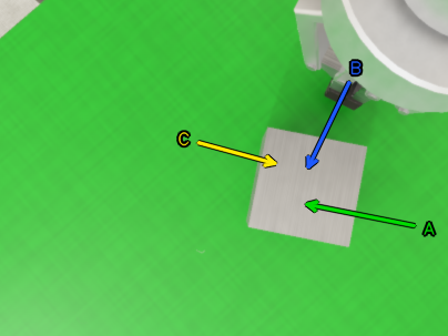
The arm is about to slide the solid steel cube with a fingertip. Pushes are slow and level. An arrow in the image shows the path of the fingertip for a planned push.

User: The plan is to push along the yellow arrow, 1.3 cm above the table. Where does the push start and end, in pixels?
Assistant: From (198, 142) to (274, 163)

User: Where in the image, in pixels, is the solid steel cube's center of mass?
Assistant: (301, 187)

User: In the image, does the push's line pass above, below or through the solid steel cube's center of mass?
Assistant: Above it

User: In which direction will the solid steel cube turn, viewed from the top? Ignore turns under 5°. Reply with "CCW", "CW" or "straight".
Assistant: CW
